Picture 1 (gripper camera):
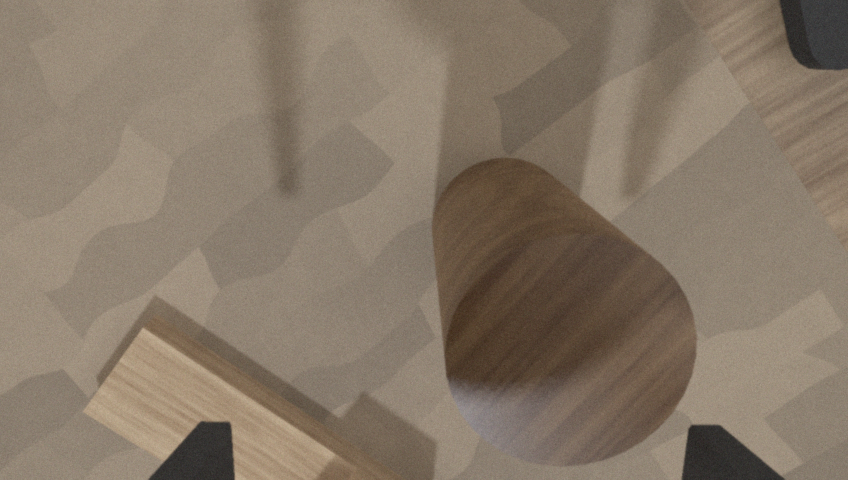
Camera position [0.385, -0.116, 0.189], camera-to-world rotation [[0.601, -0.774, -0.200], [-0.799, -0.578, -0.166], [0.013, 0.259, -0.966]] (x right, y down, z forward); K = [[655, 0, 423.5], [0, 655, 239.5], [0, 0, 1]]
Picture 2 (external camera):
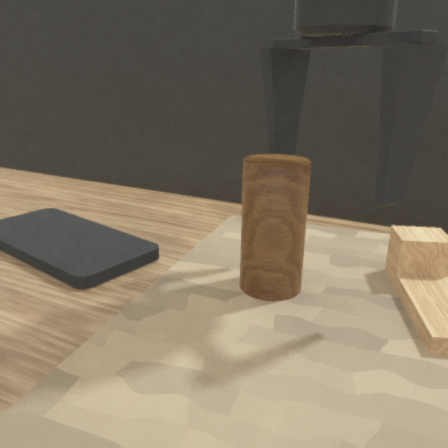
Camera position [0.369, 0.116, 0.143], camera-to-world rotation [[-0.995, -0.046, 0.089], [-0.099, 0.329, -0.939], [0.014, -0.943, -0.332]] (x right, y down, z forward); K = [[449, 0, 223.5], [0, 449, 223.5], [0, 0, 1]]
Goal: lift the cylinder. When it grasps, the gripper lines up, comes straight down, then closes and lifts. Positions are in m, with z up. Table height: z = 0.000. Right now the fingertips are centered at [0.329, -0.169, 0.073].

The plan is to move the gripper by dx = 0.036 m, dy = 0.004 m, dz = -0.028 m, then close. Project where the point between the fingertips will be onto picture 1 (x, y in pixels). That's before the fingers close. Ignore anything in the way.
[532, 267]

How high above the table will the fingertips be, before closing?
0.045 m

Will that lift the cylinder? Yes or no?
Yes

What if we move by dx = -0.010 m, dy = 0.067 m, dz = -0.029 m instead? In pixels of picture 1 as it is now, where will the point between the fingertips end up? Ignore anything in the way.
[195, 264]

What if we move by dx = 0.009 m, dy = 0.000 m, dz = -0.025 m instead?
[477, 365]

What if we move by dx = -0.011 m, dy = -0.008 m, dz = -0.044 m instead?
[447, 405]

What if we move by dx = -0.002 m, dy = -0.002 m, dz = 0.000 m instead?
[464, 468]

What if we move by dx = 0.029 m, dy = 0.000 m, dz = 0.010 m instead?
[563, 371]

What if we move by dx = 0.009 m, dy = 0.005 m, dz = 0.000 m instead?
[468, 408]

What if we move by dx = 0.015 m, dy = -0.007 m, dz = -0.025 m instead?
[515, 365]
